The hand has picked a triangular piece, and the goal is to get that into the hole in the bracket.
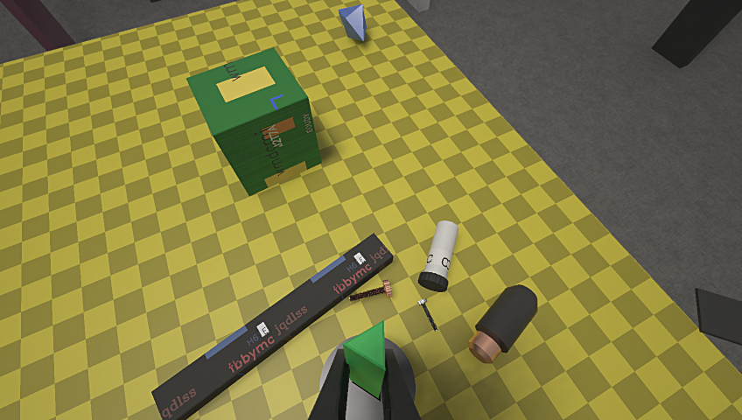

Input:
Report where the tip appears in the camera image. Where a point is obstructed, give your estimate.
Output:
[368, 379]

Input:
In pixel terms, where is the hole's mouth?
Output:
[370, 382]

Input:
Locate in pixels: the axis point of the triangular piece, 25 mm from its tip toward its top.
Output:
[369, 368]

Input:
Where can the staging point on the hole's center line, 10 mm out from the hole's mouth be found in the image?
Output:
[370, 381]

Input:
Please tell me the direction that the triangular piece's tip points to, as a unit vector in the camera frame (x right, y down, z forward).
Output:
[-0.01, 0.59, 0.80]

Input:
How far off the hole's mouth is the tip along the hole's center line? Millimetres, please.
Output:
Hard to tell when looking along the axis: about 29 to 52 mm. A look from the side would settle it.

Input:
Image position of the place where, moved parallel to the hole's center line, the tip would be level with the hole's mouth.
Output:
[368, 382]

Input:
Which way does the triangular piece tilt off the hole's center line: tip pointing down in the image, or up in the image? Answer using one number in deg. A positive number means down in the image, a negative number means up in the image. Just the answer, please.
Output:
7.1

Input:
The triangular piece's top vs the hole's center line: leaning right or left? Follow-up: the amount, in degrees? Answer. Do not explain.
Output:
0.8° right

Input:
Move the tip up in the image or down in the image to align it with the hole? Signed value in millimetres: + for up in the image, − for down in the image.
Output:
0.0

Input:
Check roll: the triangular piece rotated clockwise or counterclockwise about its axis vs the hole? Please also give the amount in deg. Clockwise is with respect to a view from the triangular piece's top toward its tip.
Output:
0.0°
